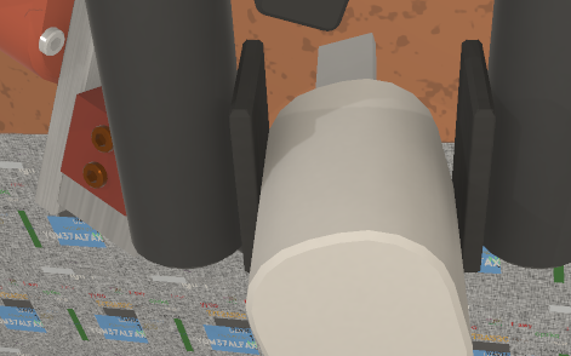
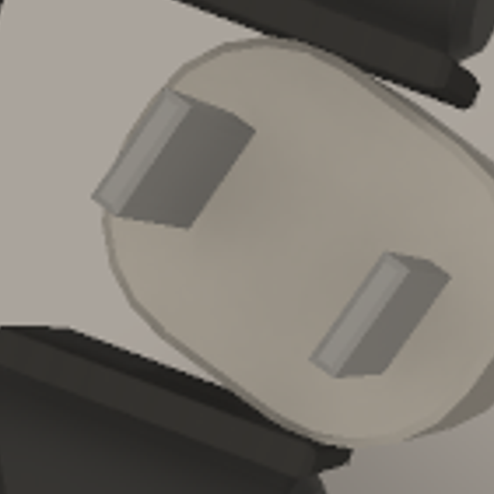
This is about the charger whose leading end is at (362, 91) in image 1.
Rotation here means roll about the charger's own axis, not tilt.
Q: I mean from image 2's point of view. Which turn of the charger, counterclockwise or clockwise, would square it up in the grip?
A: Counterclockwise
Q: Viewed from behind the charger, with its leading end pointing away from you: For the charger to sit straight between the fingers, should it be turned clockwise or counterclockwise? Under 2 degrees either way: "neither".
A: Clockwise
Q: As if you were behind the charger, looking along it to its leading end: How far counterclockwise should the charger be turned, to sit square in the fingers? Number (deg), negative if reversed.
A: -16
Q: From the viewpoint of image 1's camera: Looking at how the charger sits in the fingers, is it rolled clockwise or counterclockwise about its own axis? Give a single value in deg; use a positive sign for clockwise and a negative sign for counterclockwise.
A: -16
